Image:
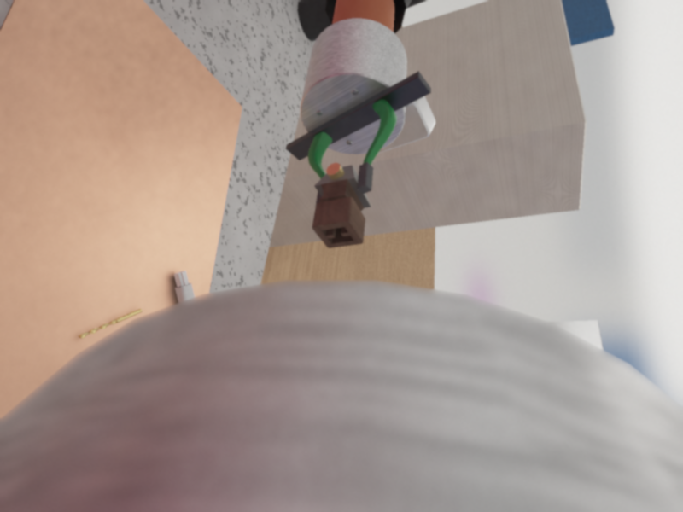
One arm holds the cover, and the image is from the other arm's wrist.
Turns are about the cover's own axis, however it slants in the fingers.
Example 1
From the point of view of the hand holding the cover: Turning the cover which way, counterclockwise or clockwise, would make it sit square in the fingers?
clockwise
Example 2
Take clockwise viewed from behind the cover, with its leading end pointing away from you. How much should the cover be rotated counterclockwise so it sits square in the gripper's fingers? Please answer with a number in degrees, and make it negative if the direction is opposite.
-16
